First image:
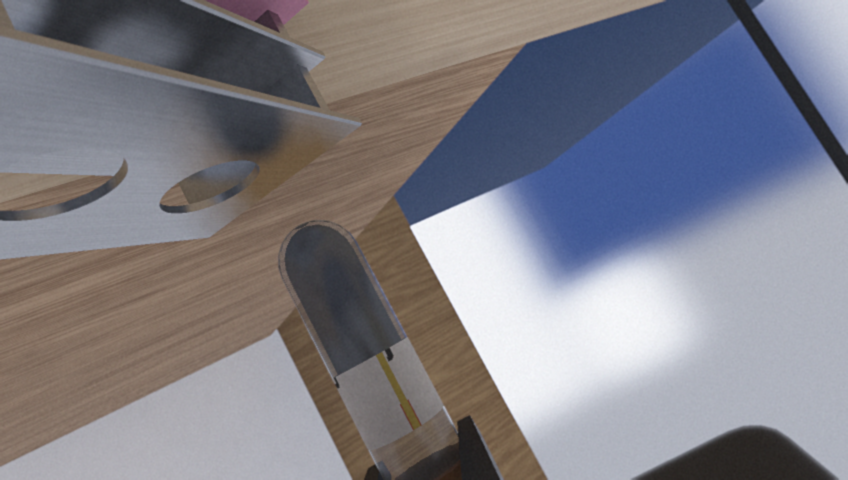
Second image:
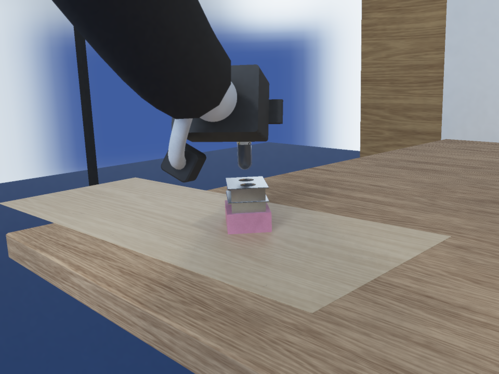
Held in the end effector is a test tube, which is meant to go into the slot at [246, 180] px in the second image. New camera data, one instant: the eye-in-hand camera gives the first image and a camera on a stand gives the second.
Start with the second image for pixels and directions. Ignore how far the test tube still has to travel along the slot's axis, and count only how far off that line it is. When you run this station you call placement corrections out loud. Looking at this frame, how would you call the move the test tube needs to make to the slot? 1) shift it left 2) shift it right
2
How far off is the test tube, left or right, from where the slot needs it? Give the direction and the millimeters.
0.8 mm left
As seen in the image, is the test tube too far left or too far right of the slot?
Too far left
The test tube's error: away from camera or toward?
Away from the camera.
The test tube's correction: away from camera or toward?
Toward the camera.
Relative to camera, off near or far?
Far
